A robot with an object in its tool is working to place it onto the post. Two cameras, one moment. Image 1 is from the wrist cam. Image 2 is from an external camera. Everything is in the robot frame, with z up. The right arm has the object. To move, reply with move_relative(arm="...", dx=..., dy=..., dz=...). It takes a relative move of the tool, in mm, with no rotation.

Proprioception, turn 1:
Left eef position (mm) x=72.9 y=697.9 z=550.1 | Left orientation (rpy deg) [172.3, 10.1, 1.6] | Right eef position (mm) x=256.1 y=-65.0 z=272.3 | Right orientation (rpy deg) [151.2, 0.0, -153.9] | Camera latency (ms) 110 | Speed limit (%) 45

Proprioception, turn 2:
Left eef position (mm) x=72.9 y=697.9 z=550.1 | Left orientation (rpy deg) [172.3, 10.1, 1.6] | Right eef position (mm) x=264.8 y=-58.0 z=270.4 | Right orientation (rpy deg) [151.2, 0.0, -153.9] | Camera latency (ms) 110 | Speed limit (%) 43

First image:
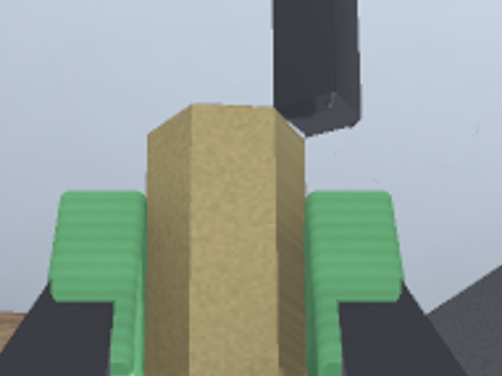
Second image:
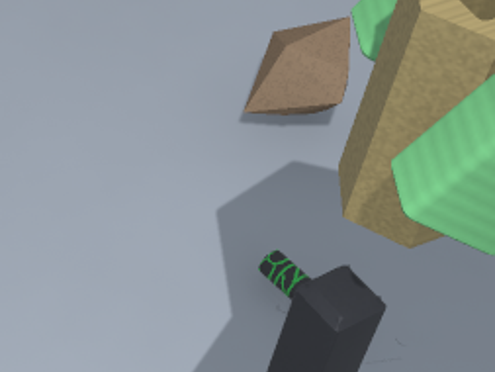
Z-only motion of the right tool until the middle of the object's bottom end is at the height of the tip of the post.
move_relative(arm="right", dx=0.0, dy=0.0, dz=-6.0)
